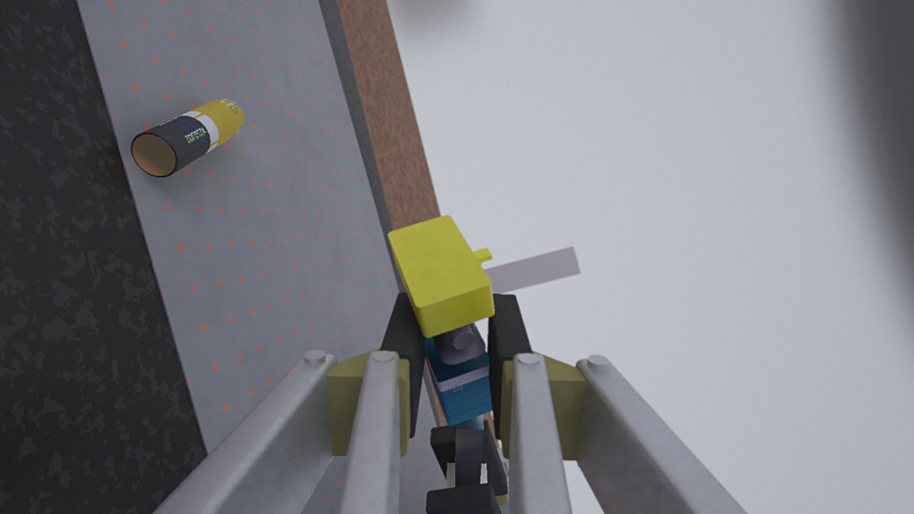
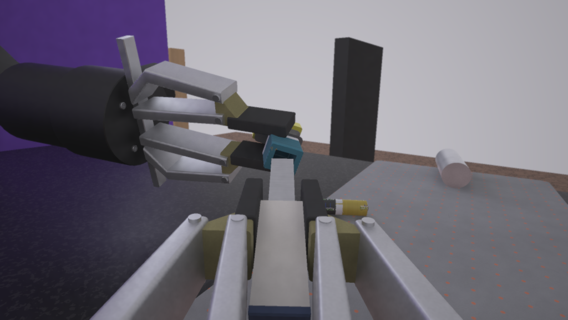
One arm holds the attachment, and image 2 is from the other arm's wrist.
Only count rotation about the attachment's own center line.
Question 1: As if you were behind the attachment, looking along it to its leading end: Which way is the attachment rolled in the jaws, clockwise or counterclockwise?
counterclockwise
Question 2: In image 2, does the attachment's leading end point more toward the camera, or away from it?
toward
